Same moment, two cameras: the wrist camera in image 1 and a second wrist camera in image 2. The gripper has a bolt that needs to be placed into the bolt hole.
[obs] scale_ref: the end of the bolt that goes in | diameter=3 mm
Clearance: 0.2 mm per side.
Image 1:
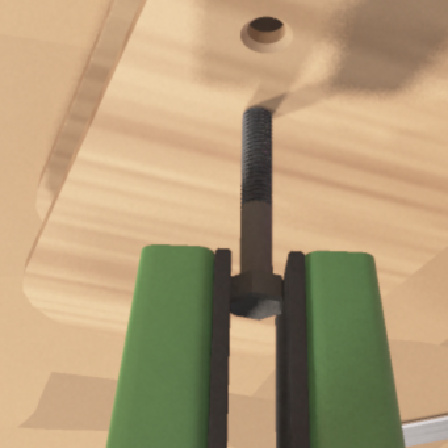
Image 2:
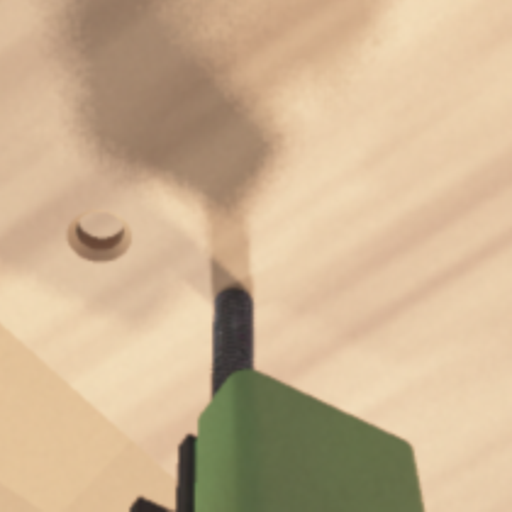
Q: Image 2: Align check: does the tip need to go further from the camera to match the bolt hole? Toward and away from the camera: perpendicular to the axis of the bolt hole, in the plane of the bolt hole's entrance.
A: no
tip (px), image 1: [257, 115]
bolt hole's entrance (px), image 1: [266, 35]
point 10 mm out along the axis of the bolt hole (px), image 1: [266, 127]
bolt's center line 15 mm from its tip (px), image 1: [256, 250]
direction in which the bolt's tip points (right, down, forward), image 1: [-0.01, -0.85, 0.52]
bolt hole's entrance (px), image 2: [99, 236]
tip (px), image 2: [233, 302]
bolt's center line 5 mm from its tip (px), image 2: [233, 352]
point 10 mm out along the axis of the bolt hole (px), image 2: [86, 337]
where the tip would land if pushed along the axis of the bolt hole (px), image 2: [233, 301]
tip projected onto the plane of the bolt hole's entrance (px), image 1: [257, 114]
